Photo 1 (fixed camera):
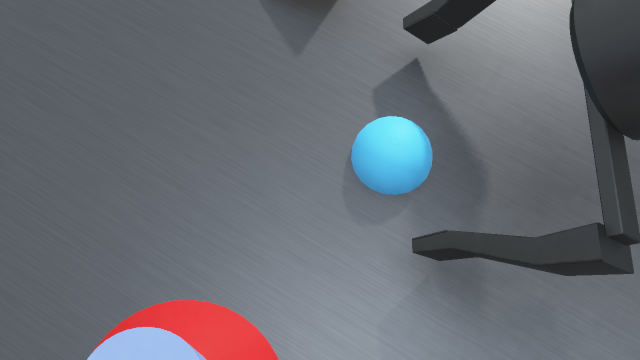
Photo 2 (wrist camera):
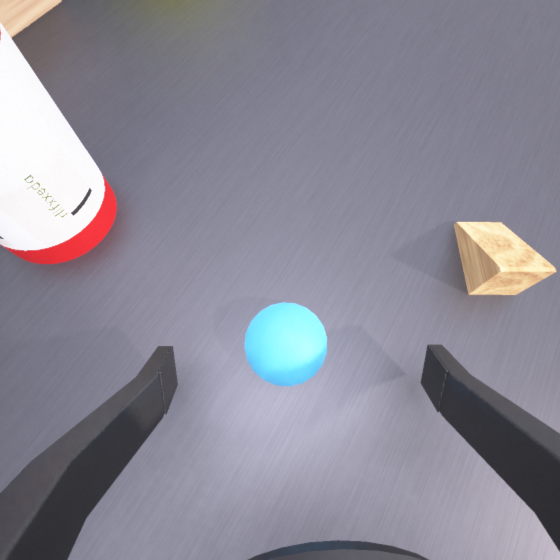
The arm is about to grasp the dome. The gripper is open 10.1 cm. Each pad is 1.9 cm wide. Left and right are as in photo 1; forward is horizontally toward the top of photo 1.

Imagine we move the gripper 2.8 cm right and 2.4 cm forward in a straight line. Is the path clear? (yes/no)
yes
